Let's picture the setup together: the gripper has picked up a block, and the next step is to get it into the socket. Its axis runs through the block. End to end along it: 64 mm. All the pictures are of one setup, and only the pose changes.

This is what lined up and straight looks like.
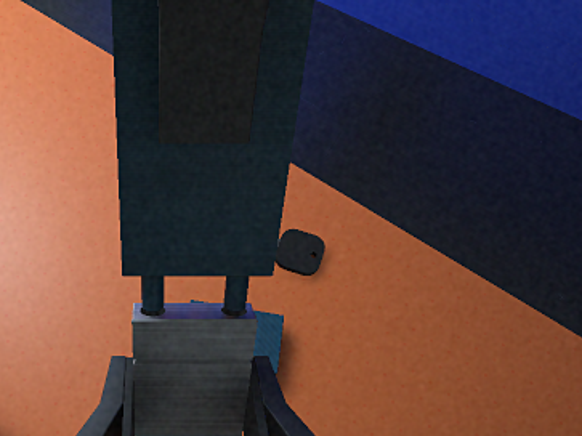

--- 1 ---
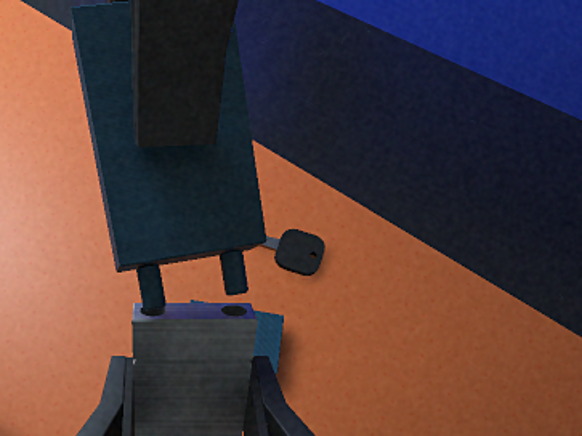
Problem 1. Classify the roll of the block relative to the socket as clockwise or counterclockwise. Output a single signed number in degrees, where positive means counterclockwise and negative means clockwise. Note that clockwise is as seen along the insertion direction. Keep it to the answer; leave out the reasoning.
+11
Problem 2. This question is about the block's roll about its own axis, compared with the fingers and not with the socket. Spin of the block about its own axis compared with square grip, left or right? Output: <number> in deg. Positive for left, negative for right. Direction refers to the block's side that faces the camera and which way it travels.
-2
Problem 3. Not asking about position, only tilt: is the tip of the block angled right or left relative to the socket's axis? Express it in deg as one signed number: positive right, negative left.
+13
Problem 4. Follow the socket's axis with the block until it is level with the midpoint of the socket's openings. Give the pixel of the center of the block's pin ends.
(195, 317)

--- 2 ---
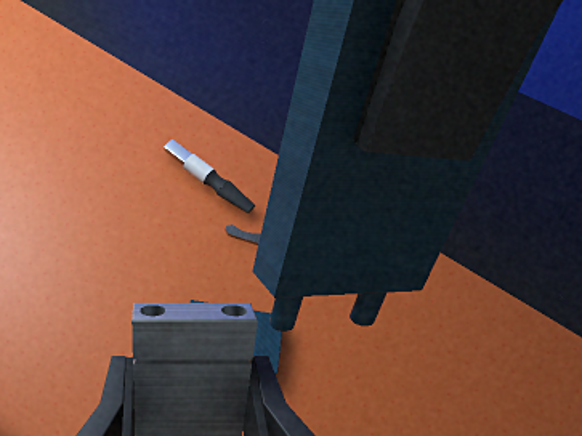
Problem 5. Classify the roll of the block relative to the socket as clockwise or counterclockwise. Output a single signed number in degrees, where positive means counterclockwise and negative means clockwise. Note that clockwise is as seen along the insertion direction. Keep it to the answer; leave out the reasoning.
+13
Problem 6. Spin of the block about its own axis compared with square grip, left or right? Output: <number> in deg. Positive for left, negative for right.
-13
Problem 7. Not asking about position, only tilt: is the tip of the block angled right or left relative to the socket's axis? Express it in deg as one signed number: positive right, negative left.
-5
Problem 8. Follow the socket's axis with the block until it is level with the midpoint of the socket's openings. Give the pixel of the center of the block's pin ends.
(319, 333)

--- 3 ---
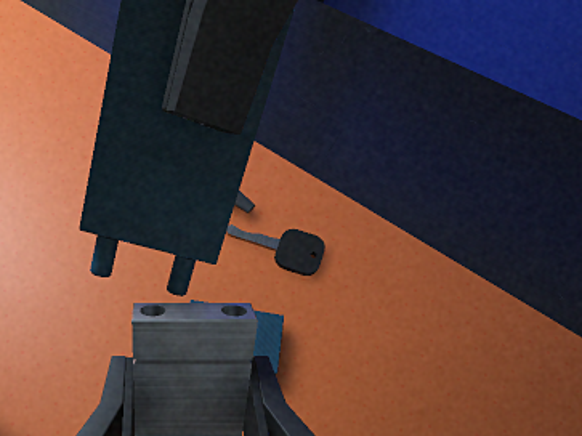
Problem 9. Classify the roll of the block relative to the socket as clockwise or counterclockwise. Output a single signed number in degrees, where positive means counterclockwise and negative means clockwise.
+1
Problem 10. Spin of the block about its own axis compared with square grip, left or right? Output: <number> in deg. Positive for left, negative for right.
+23
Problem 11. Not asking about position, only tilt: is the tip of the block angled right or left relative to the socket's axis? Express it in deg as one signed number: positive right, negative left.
-14
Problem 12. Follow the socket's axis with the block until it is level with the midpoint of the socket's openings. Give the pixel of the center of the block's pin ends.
(138, 296)

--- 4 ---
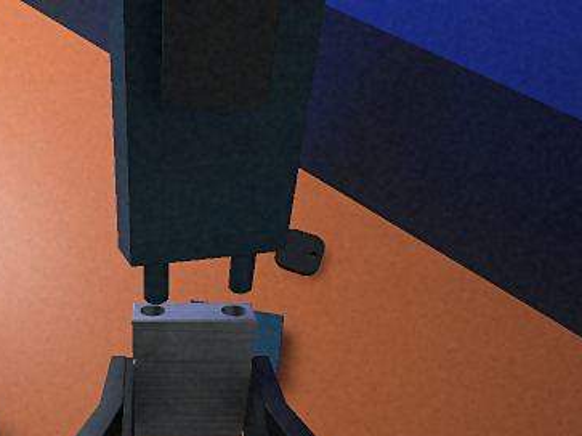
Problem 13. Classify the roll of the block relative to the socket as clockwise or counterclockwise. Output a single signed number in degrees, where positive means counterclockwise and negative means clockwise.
+16
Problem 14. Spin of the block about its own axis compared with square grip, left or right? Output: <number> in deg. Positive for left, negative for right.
-16
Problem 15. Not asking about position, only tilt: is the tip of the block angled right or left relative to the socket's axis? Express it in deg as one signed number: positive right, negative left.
0
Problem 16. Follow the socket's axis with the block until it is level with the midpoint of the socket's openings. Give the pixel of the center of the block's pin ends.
(197, 324)

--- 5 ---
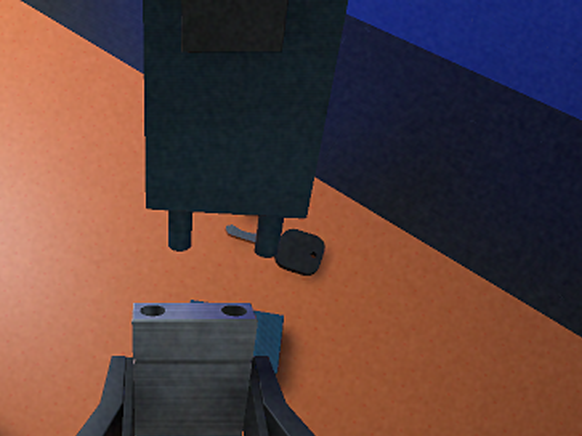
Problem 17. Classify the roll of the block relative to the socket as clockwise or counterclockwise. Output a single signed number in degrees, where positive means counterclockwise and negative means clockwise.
-12
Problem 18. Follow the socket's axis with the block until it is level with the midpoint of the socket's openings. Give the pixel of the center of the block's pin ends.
(217, 307)

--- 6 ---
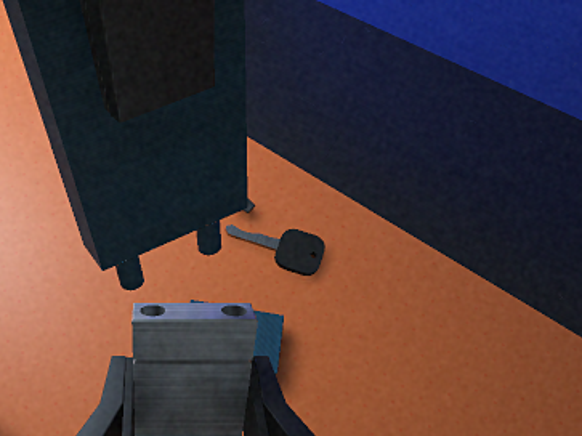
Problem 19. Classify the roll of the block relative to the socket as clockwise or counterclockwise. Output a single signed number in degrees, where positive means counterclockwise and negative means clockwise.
+24
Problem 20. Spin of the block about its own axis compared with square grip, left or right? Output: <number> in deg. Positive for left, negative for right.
0
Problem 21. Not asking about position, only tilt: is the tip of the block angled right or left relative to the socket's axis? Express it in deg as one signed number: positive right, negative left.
+8
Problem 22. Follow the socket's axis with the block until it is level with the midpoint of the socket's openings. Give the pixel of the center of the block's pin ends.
(170, 314)
